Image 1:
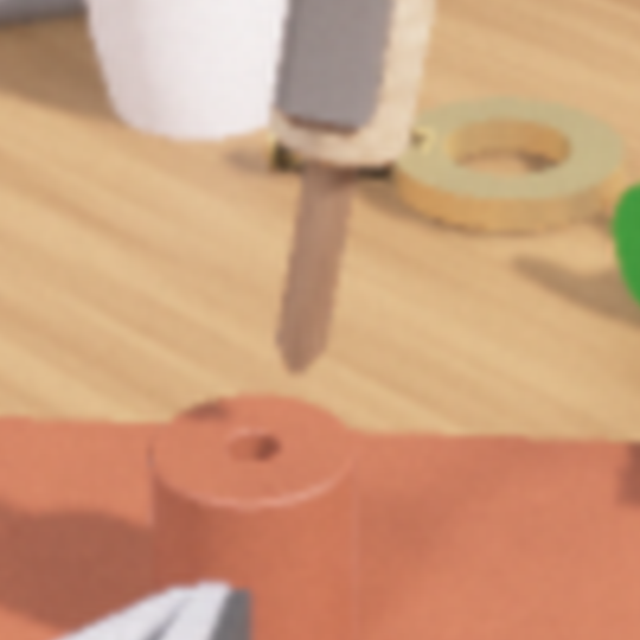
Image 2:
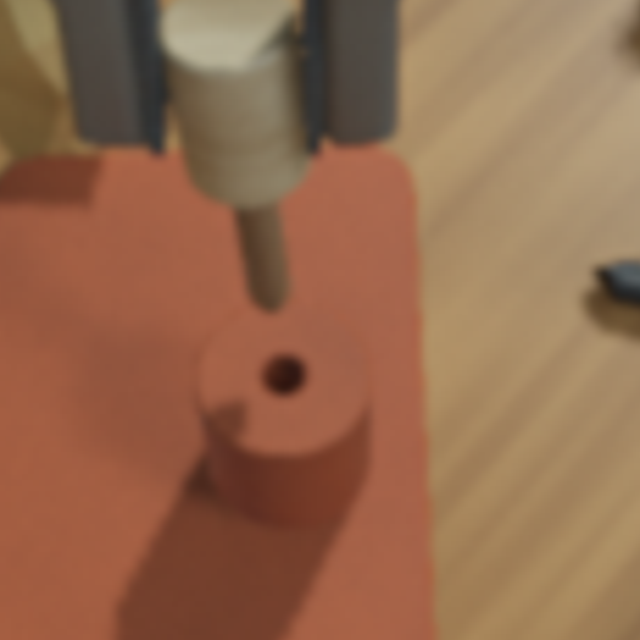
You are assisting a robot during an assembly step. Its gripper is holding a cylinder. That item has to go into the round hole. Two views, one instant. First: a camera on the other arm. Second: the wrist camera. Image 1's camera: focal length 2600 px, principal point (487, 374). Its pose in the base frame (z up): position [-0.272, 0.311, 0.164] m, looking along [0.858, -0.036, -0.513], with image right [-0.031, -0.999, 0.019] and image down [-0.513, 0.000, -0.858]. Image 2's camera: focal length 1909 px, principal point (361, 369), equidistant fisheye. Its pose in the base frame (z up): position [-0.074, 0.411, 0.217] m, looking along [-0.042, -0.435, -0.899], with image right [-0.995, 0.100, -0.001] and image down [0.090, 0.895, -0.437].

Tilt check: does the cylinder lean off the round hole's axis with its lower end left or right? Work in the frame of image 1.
Left

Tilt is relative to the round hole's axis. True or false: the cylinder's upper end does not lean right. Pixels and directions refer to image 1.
false

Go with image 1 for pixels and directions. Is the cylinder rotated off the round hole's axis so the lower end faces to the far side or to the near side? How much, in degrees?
2° to the near side
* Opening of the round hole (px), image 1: (252, 445)
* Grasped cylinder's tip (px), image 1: (296, 370)
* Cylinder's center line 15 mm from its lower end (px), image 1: (322, 219)
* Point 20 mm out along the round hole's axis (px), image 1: (246, 249)
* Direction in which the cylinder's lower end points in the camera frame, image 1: [-0.19, 0.87, 0.46]
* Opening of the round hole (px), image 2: (283, 375)
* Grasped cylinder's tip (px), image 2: (272, 308)
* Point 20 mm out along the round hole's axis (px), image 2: (275, 284)
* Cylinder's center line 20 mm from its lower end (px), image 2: (251, 180)
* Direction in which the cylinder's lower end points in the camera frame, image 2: [0.06, 0.58, 0.81]
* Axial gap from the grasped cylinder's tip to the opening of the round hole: 0.0076 m
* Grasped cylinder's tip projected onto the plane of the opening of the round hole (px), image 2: (275, 341)
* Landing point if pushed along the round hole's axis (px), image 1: (297, 442)
